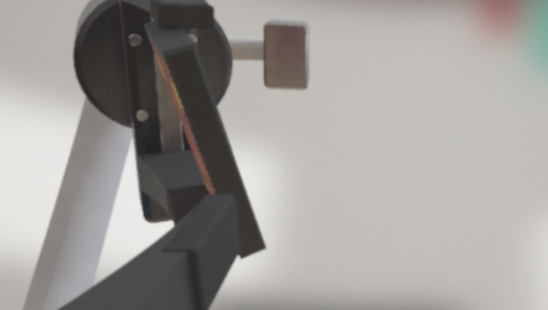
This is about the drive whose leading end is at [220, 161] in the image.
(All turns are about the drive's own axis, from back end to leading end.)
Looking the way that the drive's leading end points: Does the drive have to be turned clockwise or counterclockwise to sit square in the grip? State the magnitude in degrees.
15 degrees counterclockwise

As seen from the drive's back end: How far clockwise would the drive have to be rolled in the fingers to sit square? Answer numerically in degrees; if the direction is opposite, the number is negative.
-15

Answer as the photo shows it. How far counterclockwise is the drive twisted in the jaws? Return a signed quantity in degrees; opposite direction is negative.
15
